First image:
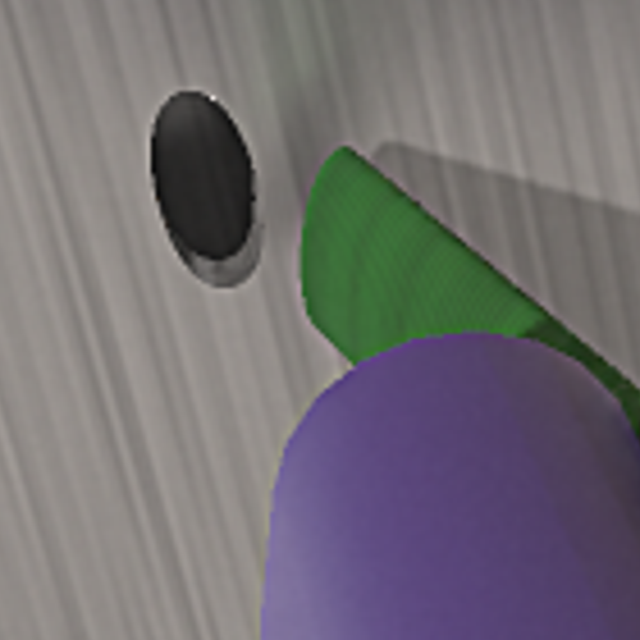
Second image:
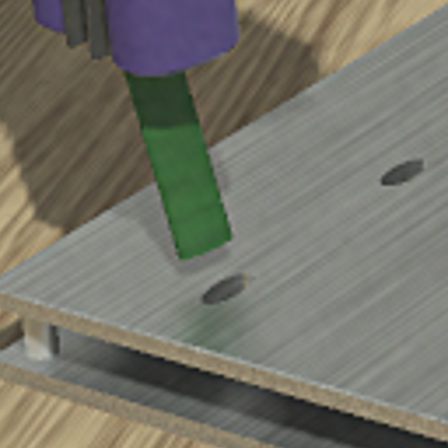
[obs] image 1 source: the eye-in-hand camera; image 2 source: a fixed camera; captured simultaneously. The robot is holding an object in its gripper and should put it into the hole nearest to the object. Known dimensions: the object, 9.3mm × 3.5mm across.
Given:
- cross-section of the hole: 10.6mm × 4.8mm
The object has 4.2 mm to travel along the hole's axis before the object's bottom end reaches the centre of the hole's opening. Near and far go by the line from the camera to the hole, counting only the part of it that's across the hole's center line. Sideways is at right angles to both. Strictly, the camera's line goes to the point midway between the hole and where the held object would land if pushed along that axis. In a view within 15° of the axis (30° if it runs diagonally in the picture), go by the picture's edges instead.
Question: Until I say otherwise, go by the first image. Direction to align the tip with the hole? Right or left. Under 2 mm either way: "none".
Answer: Left
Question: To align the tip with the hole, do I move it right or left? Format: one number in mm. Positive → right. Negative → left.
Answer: -4.9
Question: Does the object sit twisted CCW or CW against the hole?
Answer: It sits twisted 18° CW.
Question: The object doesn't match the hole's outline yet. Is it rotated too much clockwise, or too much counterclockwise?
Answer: It's rotated too much clockwise.
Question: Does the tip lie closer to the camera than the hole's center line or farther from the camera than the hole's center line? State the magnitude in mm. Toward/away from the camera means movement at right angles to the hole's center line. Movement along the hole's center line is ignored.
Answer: Farther, 2.5 mm
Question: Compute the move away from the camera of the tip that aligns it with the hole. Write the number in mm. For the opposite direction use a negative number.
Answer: -2.5
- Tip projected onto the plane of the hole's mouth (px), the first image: (321, 202)
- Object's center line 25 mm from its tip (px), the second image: (158, 86)
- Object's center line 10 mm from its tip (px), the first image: (427, 325)
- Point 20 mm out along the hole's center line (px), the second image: (215, 162)
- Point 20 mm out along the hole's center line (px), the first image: (267, 393)
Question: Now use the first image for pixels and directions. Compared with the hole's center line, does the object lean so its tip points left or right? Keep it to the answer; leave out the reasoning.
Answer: Left
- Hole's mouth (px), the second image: (227, 288)
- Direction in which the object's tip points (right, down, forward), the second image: [0.26, 0.93, 0.25]
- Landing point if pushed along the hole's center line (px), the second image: (208, 275)
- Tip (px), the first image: (336, 241)
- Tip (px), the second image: (206, 248)
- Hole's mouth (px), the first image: (207, 191)
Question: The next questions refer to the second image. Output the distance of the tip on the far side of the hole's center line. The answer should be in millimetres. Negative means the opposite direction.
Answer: 4.9
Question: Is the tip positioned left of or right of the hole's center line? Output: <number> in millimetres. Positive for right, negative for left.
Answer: -2.5
